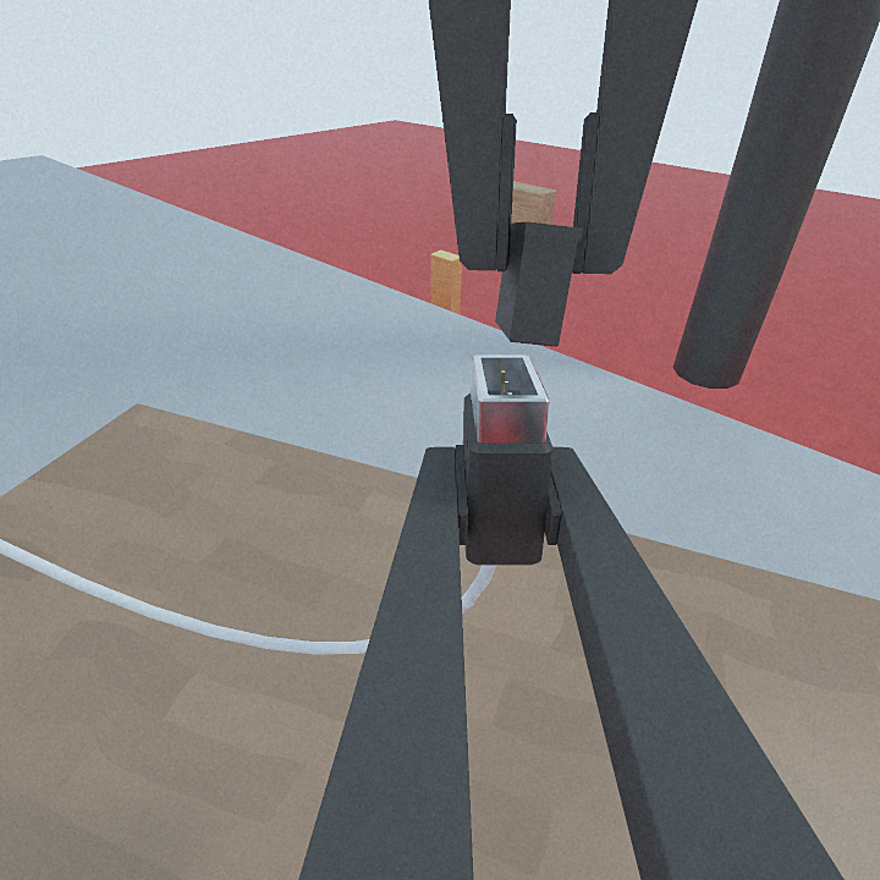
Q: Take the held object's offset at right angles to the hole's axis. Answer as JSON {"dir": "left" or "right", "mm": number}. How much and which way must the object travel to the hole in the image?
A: {"dir": "left", "mm": 3}
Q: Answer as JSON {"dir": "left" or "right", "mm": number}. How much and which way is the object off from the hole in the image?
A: {"dir": "right", "mm": 3}
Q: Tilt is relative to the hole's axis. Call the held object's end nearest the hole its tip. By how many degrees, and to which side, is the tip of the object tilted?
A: 5° to the left
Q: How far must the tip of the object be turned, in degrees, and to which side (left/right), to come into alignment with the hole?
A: 5 degrees, right
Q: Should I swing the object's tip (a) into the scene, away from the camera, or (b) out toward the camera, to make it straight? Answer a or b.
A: a
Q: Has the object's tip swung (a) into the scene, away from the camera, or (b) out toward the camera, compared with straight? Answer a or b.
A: b
